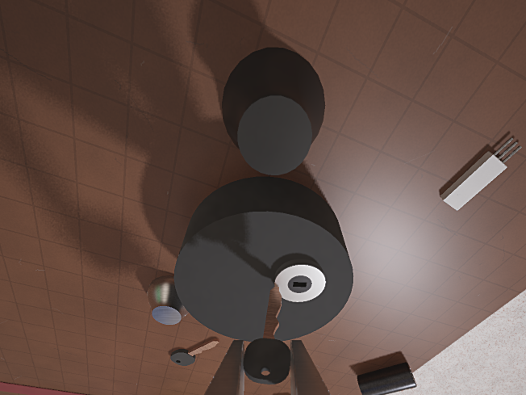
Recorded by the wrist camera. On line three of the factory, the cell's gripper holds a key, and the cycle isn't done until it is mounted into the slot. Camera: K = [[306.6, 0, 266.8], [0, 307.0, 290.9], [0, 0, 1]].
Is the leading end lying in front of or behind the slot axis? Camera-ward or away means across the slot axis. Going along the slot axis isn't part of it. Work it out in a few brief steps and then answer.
Leading end at (277, 288), slot at (299, 284)
Gap along the axis ≈ 0.3 mm
Pushed straight in, it lands at (277, 287)
Its miss has a component of 1.8 px away from the viewer
Scale that way ≈ 1.43 px/mm
Offset = 1.8 / 1.43 = 1.3 mm
So: Behind
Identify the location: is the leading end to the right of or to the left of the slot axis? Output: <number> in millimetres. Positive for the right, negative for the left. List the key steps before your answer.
Leading end at (277, 288), slot at (299, 284)
Gap along the axis ≈ 0.3 mm
Pushed straight in, it lands at (277, 287)
Its miss has a component of 23.0 px to the left
Scale that way ≈ 1.98 px/mm
Offset = 23.0 / 1.98 = 11.6 mm
So: -11.6
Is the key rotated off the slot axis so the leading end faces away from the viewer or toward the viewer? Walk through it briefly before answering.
Leading end at (277, 288)
50 mm back along its center line: (264, 379)
If it were straight, that would be at (279, 377)
The difference has a component of 2.1 px away from the viewer
At about 1.31 px/mm, that's 2.1 / 1.31 = 1.6 mm
Its back end leans asin(1.6 / 50) = 2° that way, so its leading end points toward the viewer
So: Toward
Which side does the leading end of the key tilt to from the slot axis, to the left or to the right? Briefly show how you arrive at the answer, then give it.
Leading end at (277, 288)
50 mm back along its center line: (264, 379)
If it were straight, that would be at (279, 377)
The difference has a component of 15.5 px to the left
At about 2.53 px/mm, that's 15.5 / 2.53 = 6.1 mm
Its back end leans asin(6.1 / 50) = 7° that way, so its leading end points to the right
So: Right
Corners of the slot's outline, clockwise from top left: (293, 281), (307, 282), (306, 287), (292, 286)
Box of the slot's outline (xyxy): [292, 281, 307, 287]
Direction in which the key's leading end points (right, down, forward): [0.12, -0.73, 0.68]
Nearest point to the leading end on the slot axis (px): (299, 284)
